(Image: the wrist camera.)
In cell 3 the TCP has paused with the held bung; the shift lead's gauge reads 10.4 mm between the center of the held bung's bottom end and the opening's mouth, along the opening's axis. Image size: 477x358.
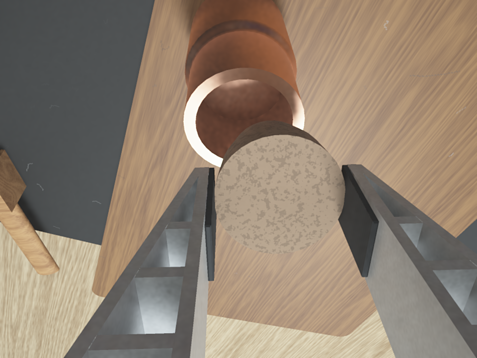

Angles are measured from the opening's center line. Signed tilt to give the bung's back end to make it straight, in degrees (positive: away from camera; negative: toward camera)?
+18°
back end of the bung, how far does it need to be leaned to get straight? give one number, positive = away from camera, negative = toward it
+18°
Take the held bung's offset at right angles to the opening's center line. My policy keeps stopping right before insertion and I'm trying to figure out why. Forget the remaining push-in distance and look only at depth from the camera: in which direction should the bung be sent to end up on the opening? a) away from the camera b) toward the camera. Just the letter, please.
b
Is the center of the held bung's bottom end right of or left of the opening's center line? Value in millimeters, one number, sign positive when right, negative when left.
7
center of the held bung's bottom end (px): [270, 160]
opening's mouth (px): [244, 124]
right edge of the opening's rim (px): [292, 118]
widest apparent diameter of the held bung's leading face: 83 px
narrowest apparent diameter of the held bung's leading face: 77 px
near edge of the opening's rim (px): [238, 79]
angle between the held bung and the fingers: 7°
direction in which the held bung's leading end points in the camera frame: [-0.01, -0.41, 0.91]
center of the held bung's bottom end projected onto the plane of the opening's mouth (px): [267, 140]
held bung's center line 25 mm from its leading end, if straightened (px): [279, 223]
